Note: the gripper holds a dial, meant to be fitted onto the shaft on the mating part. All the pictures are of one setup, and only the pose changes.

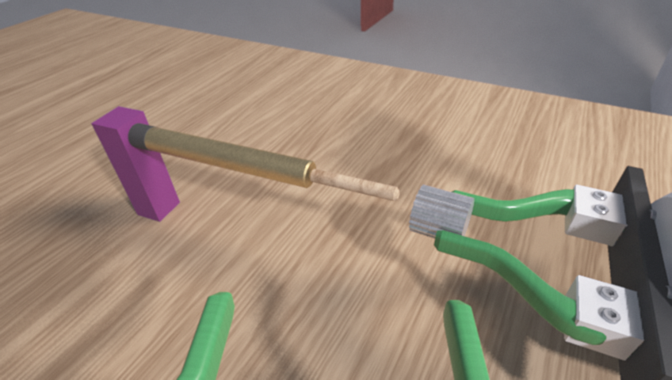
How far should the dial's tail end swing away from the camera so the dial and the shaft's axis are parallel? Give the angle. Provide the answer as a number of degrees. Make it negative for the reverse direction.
3

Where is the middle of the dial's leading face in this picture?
x=417, y=207

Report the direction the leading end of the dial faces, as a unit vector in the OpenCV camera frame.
[-0.89, -0.26, 0.38]

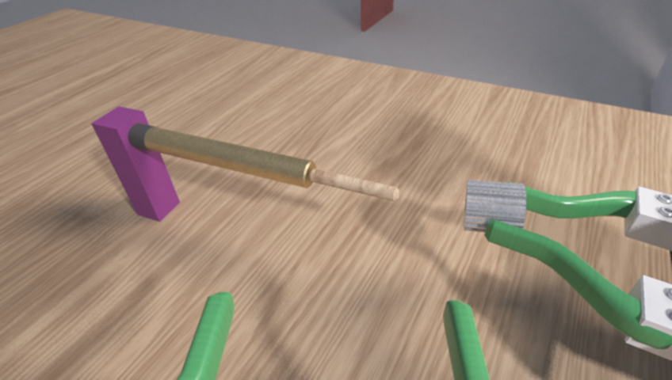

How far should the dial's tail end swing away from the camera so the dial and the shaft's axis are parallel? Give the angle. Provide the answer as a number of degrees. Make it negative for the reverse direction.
-3

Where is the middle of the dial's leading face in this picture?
x=465, y=205

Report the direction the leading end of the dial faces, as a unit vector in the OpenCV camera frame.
[-0.96, -0.08, 0.27]

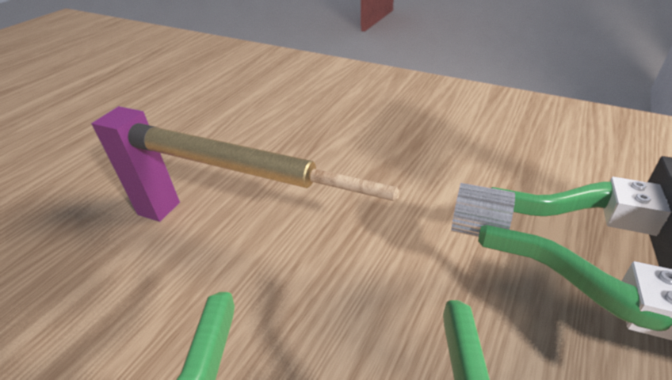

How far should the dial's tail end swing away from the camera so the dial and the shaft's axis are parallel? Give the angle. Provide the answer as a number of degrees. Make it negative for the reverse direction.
-2

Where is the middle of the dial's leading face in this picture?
x=455, y=206

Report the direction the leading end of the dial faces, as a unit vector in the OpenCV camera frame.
[-0.93, -0.19, 0.30]

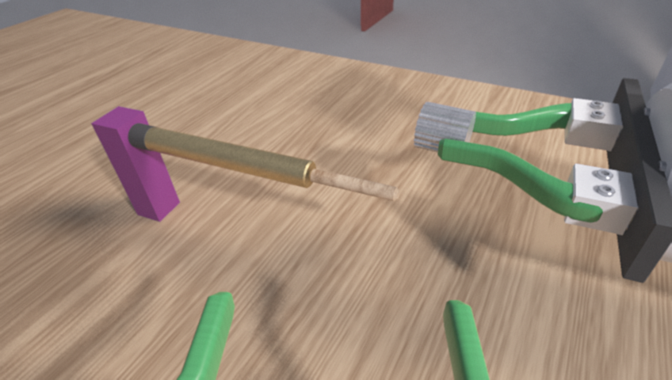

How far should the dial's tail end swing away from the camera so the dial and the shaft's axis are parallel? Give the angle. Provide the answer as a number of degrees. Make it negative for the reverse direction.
2

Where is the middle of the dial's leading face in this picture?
x=421, y=124

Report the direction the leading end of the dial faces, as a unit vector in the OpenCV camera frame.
[-0.89, -0.27, 0.36]

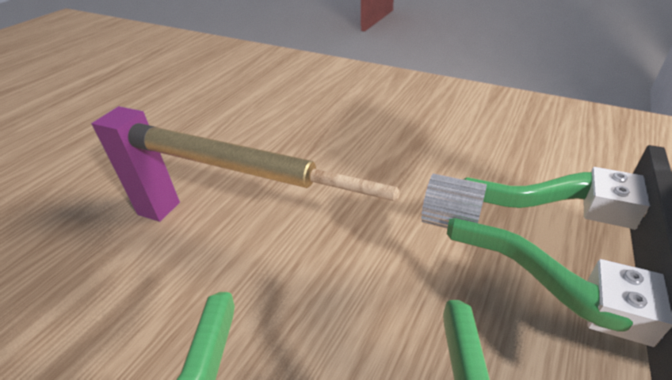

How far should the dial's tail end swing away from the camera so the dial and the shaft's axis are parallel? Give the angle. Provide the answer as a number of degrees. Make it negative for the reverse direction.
0

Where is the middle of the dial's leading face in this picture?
x=427, y=197

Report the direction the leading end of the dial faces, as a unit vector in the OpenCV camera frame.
[-0.92, -0.21, 0.33]

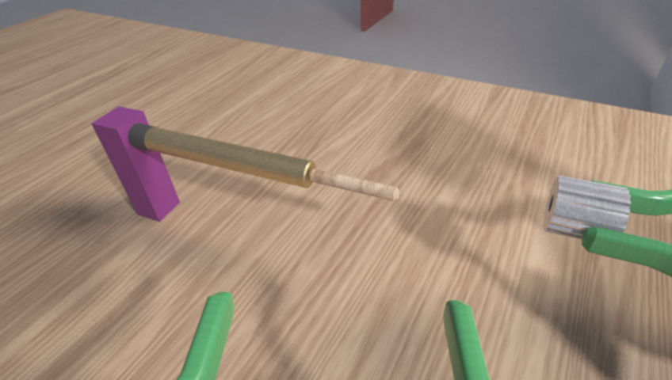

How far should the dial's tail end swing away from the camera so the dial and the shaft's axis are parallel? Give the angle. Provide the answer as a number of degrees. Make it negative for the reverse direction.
0

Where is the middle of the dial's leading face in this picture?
x=551, y=203

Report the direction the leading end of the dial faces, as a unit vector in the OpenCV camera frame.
[-0.92, -0.21, 0.33]

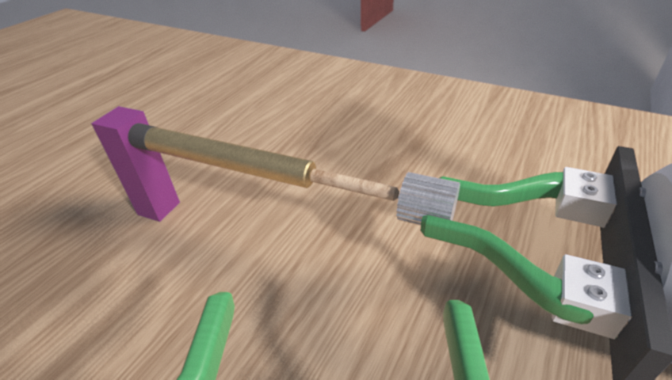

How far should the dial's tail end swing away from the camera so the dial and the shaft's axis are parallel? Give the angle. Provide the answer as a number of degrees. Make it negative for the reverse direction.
0

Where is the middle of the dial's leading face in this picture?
x=403, y=195

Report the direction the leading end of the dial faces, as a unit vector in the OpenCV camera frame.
[-0.92, -0.21, 0.33]
